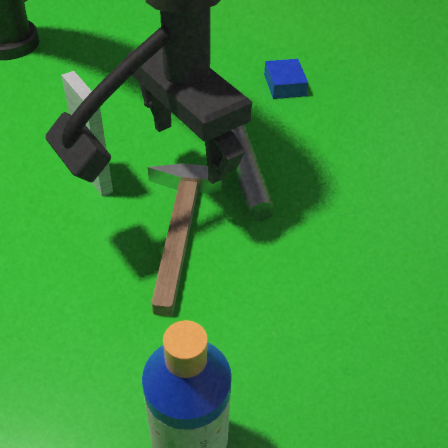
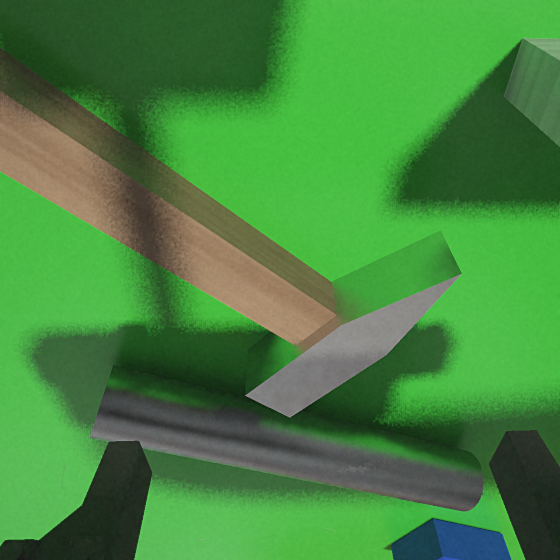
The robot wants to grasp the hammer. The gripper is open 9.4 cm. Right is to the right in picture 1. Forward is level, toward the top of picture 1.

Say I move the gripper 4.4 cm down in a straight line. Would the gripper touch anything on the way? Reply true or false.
false
